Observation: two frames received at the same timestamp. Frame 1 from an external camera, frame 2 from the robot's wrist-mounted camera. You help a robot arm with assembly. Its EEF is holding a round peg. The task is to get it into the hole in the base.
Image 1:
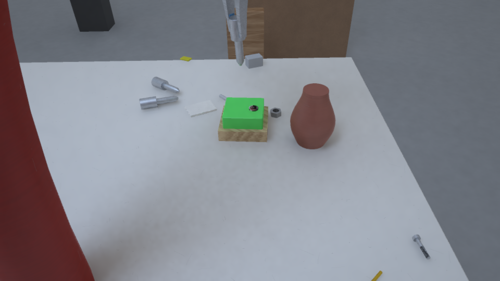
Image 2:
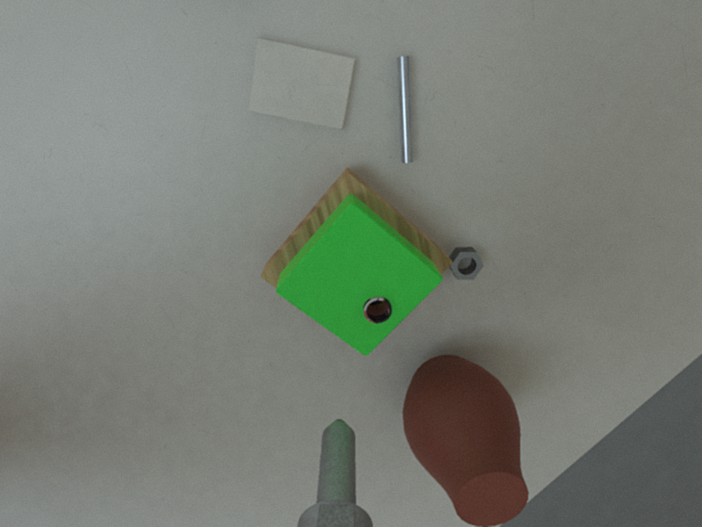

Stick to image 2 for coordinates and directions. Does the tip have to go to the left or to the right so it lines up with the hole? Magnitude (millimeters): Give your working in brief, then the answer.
Tip at [339, 422], hole at [377, 310]
Gap along the axis ≈ 88.5 mm
Pushed straight in, it lands at [334, 312]
Its miss has a component of 42.7 px to the left
Scale that way ≈ 1.75 px/mm
Offset = 42.7 / 1.75 = 24.4 mm
Answer: 24.4 mm right
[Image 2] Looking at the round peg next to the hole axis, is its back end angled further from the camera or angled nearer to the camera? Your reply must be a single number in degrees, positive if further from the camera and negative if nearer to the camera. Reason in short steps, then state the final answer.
Tip at [339, 422]
30 mm back along its center line: [336, 488]
If it were straight, that would be at [341, 489]
The difference has a component of 1.7 px nearer to the camera
At about 2.33 px/mm, that's 1.7 / 2.33 = 0.7 mm
Its back end leans asin(0.7 / 30) = 1° that way, so its tip points further from the camera
Answer: -1
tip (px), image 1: [240, 65]
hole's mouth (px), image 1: [253, 107]
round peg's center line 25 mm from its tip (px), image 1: [239, 50]
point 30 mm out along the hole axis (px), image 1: [253, 92]
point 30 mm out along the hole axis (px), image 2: [384, 338]
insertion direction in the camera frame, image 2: [-0.05, -0.37, 0.93]
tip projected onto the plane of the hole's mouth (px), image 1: [242, 112]
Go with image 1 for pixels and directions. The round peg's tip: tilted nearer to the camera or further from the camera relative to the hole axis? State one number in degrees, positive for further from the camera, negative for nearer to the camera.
1
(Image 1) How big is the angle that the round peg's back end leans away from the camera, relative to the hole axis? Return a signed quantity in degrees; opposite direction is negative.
-1
